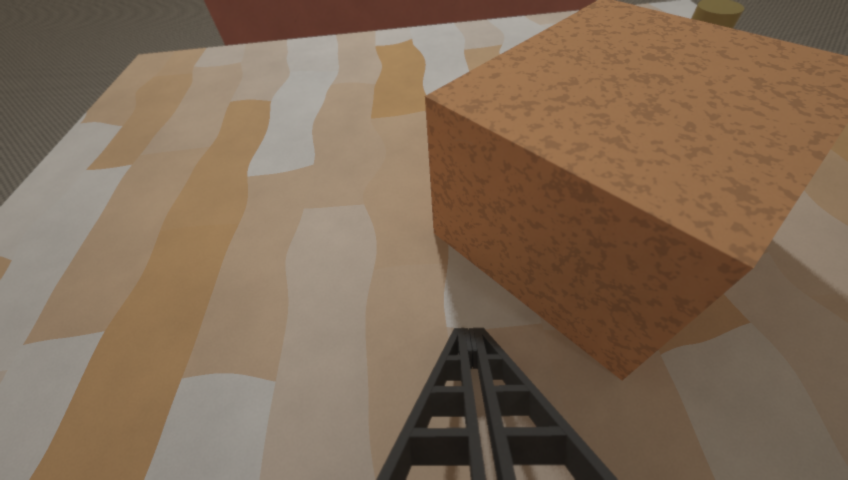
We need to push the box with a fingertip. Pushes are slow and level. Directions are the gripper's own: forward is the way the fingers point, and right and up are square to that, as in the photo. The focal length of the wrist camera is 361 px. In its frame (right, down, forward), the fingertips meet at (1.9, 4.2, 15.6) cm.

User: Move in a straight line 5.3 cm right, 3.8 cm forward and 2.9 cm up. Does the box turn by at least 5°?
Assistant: No
